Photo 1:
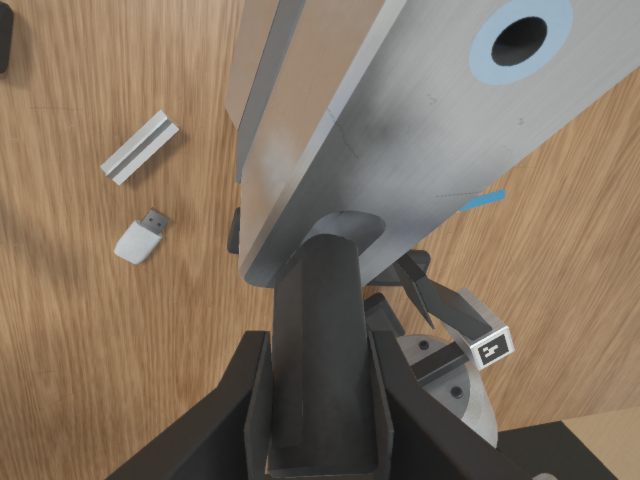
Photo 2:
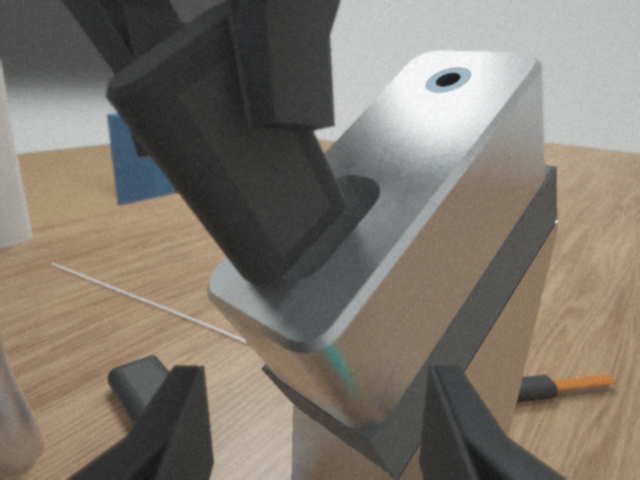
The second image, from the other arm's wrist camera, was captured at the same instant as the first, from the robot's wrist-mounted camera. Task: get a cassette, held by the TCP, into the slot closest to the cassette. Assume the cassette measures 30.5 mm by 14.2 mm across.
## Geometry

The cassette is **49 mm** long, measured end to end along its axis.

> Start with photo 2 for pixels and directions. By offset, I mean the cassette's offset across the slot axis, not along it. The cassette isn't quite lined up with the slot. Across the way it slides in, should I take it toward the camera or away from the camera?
away

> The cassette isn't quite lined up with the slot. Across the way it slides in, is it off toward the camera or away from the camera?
toward

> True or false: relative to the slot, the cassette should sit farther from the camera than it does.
True

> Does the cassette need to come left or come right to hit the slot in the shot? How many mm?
Right, 7 mm

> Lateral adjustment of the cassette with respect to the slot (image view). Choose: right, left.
Right

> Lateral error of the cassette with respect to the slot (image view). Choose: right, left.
Left

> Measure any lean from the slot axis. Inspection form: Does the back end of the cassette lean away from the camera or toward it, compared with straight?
The back end leans 3° away from the camera.

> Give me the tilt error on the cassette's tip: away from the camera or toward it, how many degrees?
Toward the camera, 3°

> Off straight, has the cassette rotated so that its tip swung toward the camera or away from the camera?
Toward the camera

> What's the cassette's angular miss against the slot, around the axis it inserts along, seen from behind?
3 degrees clockwise

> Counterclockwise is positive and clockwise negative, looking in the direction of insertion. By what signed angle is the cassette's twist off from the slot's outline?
-3°

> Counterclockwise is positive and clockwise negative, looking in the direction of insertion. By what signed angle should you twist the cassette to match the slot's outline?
+3°

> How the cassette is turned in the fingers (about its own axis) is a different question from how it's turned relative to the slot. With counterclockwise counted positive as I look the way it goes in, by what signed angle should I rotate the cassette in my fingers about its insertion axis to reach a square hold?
26°
